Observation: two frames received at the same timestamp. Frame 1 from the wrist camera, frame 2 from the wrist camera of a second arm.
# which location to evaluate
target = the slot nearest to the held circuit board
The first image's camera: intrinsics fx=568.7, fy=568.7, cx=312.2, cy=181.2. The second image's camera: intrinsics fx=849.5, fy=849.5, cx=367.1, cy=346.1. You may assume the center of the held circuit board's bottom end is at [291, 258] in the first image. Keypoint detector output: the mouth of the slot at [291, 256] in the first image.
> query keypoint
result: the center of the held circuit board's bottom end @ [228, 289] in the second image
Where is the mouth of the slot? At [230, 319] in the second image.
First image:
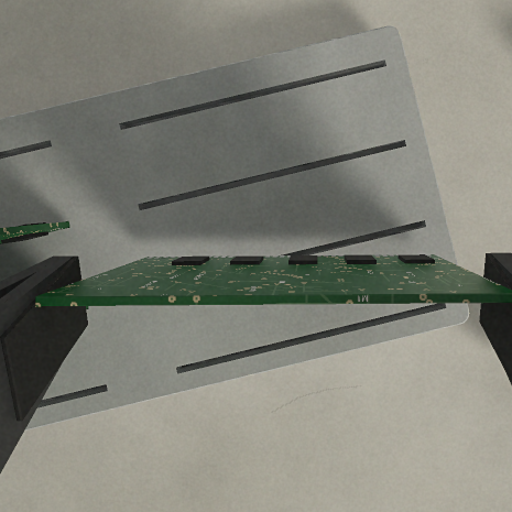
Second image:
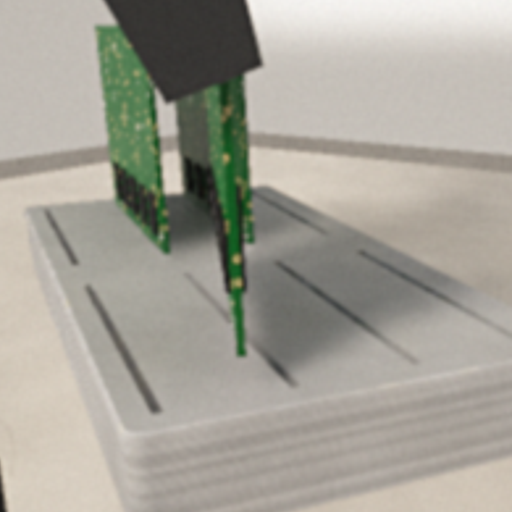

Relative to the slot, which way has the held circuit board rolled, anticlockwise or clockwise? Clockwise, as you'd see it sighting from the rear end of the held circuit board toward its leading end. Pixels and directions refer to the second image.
Clockwise
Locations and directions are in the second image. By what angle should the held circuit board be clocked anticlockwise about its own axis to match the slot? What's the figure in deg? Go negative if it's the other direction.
13
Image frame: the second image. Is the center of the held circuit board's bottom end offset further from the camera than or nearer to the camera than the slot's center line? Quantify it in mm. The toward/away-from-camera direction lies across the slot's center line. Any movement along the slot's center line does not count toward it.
0 mm
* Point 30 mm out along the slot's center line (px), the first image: [287, 268]
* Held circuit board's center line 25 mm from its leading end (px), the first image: [287, 269]
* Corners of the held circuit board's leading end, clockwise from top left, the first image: [154, 256], [427, 254], [427, 260], [154, 262]
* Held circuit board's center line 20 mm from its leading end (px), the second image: [222, 195]
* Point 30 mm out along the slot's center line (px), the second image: [221, 178]
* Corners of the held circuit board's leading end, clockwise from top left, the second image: [217, 246], [223, 245], [245, 353], [236, 354]
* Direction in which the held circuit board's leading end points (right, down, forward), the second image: [0.01, 0.93, 0.36]
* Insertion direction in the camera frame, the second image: [0.01, 0.93, 0.36]
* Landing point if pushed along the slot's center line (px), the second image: [230, 319]
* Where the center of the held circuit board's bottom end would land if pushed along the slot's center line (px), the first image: [291, 256]
